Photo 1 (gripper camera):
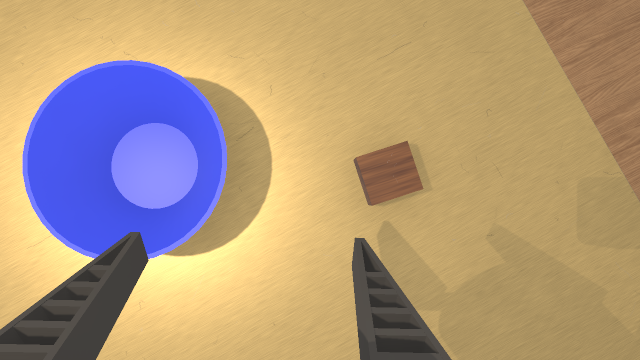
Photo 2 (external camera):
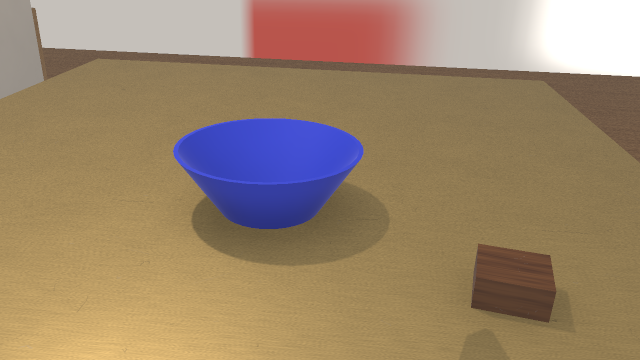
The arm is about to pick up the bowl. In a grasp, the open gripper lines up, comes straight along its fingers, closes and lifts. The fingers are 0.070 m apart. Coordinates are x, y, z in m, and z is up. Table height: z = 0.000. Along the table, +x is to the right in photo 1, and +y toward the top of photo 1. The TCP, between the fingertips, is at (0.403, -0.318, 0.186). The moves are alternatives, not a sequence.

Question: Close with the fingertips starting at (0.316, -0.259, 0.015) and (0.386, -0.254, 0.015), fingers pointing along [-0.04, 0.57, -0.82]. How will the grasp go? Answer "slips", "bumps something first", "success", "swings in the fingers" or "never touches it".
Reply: swings in the fingers

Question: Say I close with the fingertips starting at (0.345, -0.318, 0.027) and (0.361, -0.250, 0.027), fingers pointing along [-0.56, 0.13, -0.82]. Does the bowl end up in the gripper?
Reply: No.

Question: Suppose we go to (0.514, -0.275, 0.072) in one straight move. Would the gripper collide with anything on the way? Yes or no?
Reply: No

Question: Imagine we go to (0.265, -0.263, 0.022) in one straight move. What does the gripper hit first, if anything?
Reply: The bowl

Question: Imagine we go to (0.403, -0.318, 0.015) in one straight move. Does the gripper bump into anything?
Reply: No.
